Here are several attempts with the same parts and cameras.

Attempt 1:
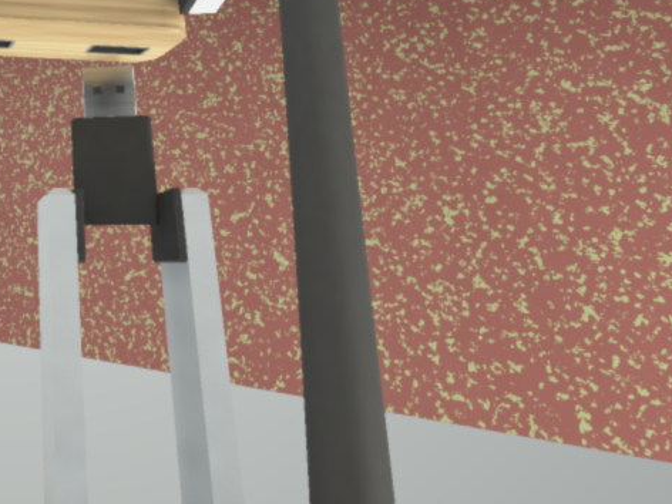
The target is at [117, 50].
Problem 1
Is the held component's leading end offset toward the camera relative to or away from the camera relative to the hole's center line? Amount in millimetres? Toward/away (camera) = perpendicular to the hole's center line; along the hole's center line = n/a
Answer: away, 7.1 mm
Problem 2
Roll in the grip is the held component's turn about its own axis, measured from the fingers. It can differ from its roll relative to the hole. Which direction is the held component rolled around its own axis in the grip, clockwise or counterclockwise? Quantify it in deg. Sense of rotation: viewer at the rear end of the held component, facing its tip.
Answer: counterclockwise, 13°
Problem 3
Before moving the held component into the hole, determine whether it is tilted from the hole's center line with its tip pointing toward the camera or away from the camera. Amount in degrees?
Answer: toward, 2°
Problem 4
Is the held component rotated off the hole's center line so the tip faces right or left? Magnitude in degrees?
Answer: 0°
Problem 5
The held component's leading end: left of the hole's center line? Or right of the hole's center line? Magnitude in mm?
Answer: left, 2.5 mm
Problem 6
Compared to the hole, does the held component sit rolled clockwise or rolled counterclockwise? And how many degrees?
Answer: counterclockwise, 20°

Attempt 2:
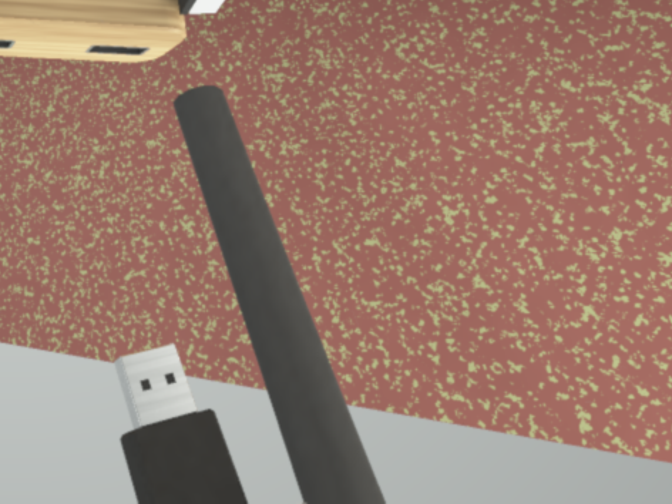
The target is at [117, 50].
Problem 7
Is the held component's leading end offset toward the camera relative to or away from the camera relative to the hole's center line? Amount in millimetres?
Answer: away, 5.6 mm
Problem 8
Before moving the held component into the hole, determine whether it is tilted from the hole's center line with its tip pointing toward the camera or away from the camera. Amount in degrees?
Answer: away, 14°
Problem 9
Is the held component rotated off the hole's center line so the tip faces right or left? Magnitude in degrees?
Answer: left, 16°
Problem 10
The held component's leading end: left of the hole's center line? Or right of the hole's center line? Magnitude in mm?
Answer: right, 0.9 mm
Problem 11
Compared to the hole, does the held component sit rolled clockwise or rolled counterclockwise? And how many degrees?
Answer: clockwise, 1°

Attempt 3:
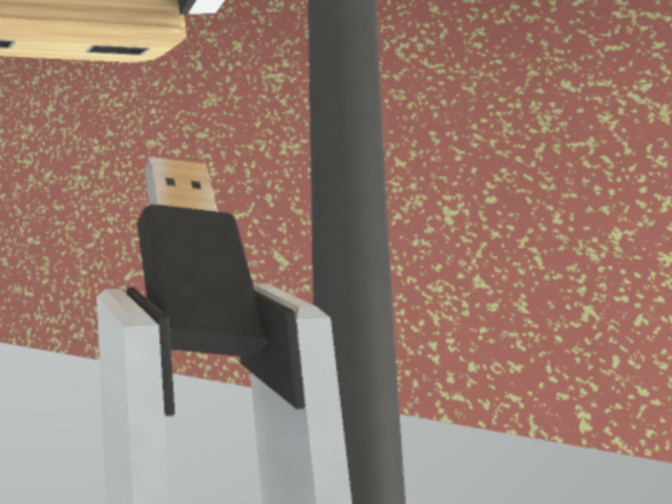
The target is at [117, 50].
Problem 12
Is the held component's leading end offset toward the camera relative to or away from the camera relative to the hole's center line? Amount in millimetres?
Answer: toward, 1.5 mm
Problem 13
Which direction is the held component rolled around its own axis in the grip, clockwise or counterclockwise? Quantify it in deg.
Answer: clockwise, 6°
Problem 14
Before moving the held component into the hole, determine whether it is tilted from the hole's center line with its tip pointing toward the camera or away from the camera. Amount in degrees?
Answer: away, 29°
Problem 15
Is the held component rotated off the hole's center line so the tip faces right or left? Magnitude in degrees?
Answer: left, 4°
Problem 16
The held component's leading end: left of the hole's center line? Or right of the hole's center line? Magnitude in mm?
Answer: right, 10.1 mm
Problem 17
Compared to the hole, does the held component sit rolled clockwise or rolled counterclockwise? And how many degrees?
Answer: counterclockwise, 2°

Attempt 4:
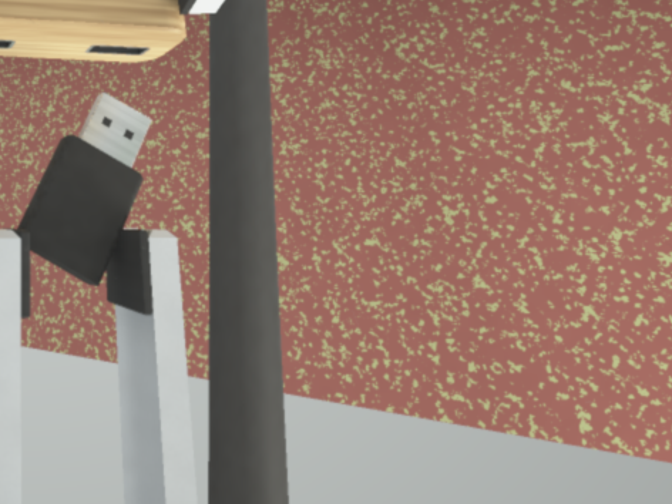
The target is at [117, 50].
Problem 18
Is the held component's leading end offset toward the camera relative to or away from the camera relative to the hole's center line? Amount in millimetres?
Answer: toward, 2.1 mm
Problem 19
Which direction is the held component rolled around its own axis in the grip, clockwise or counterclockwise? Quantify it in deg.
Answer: 0°
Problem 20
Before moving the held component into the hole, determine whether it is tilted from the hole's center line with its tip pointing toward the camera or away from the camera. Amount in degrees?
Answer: away, 11°
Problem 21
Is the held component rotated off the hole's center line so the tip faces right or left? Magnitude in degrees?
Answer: right, 26°
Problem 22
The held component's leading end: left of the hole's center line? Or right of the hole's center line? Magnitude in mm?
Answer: right, 0.6 mm
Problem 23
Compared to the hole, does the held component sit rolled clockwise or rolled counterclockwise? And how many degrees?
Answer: 0°

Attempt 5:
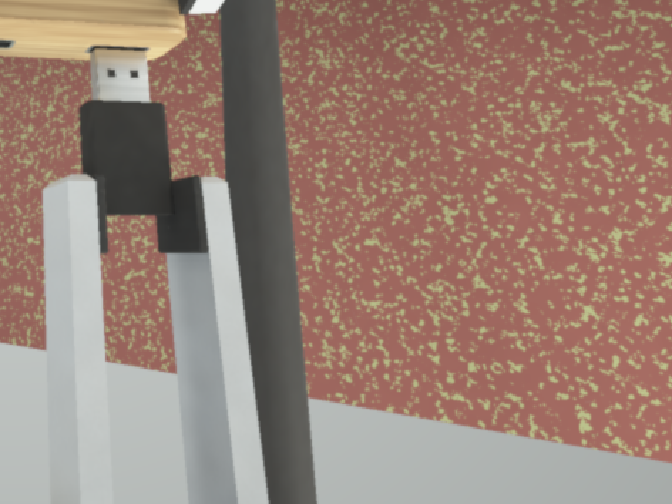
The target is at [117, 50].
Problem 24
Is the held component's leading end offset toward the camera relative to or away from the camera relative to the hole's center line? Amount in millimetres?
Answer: 0.0 mm
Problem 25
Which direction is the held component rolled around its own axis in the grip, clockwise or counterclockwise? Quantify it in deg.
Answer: 0°
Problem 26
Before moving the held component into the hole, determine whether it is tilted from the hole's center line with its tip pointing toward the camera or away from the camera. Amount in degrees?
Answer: 0°
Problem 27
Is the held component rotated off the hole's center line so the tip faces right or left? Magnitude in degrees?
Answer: 0°
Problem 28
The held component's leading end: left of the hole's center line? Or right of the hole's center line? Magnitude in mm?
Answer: 0.0 mm
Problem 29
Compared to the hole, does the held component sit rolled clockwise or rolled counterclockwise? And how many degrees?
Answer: 0°

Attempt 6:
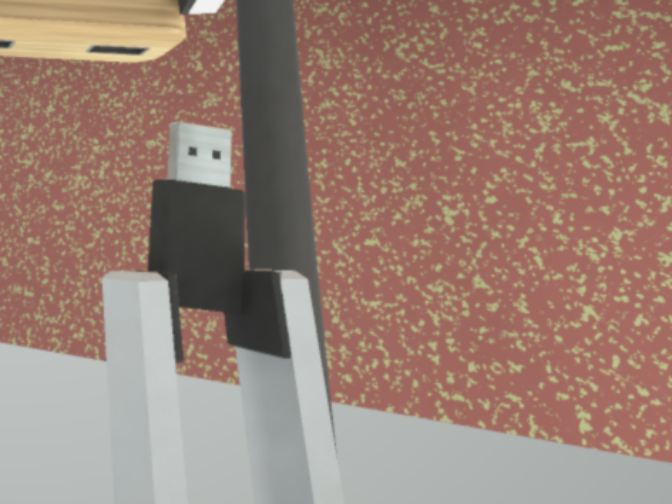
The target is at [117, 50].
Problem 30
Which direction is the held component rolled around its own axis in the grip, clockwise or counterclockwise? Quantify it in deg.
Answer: 0°
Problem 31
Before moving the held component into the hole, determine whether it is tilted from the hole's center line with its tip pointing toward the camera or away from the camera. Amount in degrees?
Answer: toward, 3°
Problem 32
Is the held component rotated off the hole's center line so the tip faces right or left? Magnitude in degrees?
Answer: right, 8°
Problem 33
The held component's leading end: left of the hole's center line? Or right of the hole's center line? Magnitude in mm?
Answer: right, 16.3 mm
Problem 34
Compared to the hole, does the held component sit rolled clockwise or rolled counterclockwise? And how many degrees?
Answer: 0°

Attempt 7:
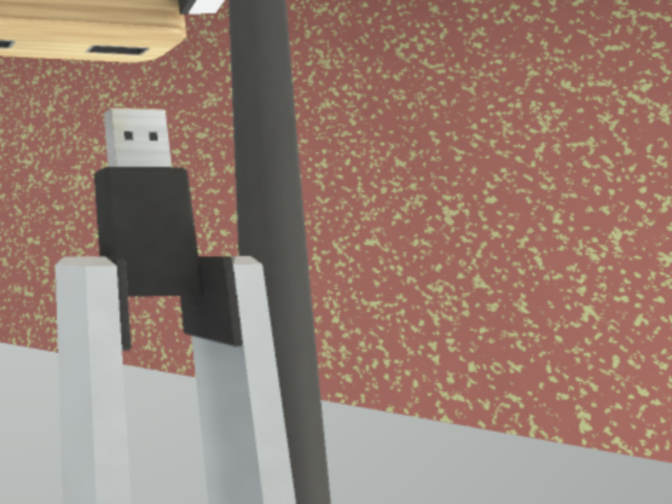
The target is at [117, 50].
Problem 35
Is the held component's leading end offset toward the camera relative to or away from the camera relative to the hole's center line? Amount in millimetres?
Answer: toward, 6.5 mm
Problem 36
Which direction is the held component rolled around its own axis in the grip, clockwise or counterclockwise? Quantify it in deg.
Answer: 0°
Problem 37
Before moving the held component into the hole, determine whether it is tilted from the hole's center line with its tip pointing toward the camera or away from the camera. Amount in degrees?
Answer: away, 2°
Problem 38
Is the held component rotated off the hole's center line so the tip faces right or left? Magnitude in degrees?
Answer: left, 1°
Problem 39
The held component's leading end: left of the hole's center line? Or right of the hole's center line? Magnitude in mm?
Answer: right, 2.6 mm
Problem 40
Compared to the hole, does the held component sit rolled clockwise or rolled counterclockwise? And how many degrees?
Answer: 0°
